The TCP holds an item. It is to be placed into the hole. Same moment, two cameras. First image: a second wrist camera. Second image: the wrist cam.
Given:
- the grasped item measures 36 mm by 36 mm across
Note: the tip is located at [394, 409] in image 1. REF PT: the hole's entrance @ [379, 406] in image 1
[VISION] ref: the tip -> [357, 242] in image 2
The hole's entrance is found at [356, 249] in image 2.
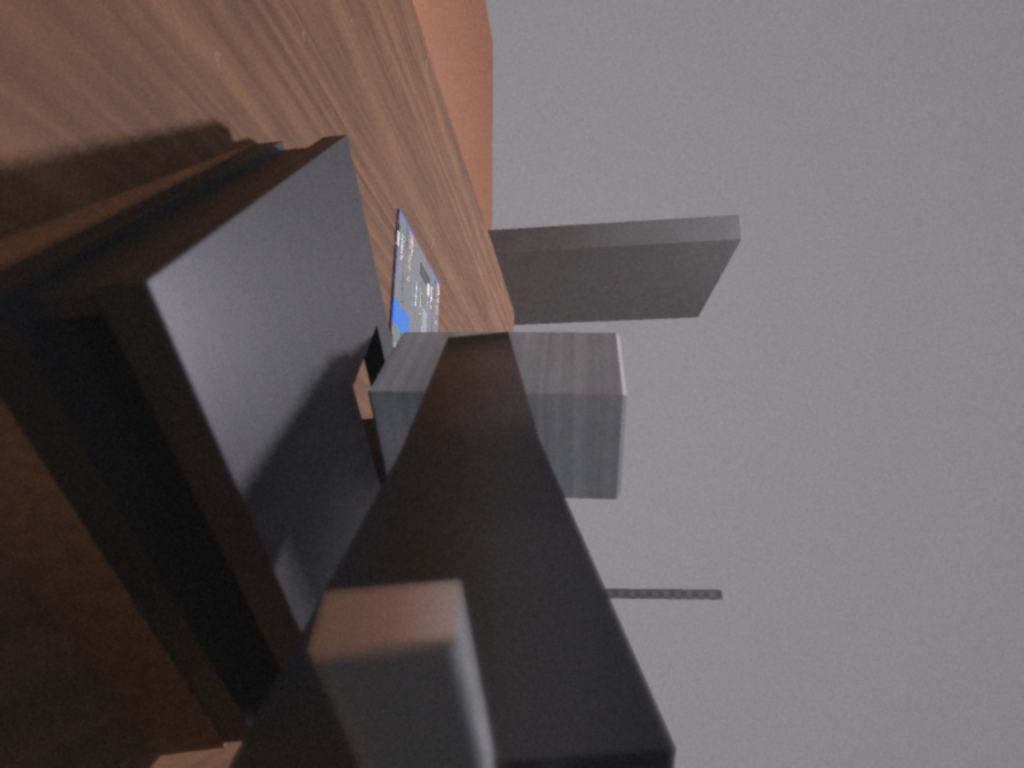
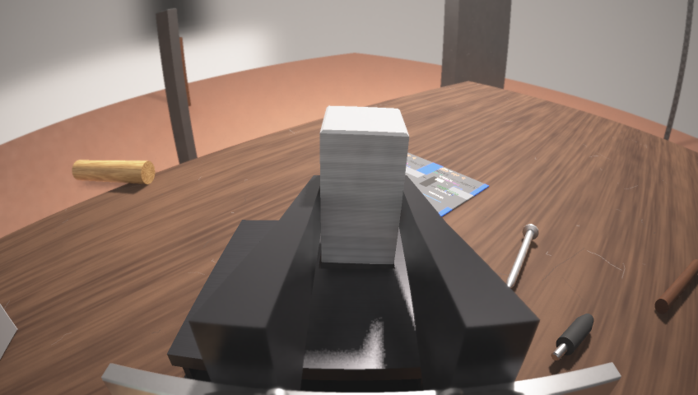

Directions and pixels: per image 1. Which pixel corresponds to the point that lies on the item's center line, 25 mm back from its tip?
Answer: [472, 410]
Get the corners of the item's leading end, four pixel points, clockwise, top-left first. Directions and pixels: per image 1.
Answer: [400, 336], [414, 422], [387, 486], [367, 392]
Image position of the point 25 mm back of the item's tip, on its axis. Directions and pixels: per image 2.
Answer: [359, 203]
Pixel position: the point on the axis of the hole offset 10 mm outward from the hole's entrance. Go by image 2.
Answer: [356, 233]
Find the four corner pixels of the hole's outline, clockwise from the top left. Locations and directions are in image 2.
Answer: [324, 232], [388, 232], [395, 268], [318, 268]
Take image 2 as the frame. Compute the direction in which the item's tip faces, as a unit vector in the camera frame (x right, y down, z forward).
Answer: [-0.03, 0.86, 0.51]
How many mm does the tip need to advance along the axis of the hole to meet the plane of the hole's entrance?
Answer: 5 mm
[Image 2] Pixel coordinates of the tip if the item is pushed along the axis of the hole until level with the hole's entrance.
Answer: [357, 250]
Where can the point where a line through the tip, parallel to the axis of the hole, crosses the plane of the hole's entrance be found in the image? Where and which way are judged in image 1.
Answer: [379, 410]
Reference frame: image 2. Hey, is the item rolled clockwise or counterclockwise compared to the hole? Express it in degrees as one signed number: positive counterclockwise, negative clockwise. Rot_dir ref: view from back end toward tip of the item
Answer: -0.4
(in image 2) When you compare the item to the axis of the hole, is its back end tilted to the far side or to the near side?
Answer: near side
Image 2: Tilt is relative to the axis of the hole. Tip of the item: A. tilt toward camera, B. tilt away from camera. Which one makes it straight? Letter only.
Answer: A
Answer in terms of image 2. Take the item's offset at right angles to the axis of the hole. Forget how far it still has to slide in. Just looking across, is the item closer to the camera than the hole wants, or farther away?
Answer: closer
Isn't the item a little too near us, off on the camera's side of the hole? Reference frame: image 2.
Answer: Yes
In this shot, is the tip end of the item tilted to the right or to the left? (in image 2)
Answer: It's tilted to the left.
